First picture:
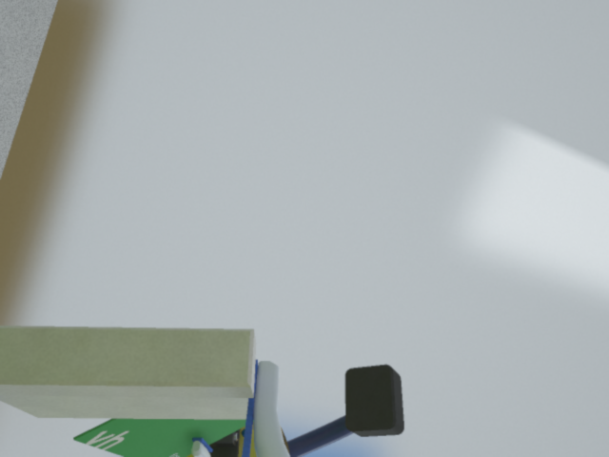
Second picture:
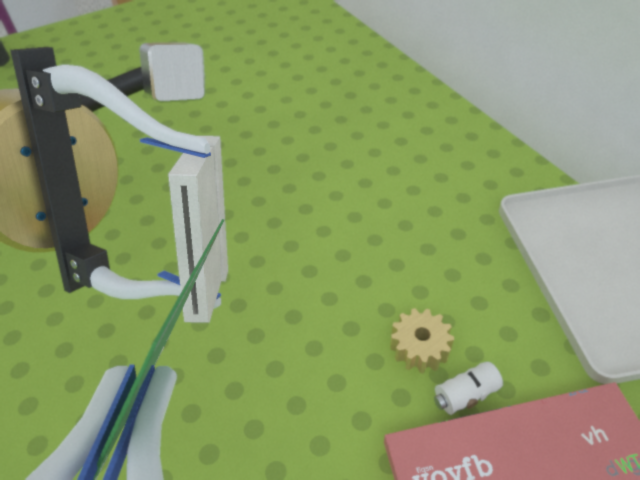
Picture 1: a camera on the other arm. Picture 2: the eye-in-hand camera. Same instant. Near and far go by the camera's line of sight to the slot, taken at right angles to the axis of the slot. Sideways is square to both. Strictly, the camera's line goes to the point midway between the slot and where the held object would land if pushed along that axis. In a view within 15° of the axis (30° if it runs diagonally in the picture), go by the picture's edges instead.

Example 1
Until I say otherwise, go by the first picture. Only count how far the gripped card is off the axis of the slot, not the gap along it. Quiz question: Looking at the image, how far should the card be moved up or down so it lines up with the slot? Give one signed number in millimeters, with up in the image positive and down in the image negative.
-4 mm
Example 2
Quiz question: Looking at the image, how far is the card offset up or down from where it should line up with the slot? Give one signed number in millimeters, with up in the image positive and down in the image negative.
+4 mm
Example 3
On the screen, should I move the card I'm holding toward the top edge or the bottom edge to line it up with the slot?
bottom
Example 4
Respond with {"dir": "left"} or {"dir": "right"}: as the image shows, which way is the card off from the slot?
{"dir": "left"}
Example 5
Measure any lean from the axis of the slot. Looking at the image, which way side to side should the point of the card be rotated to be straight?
Right
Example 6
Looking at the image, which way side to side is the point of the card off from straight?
Left
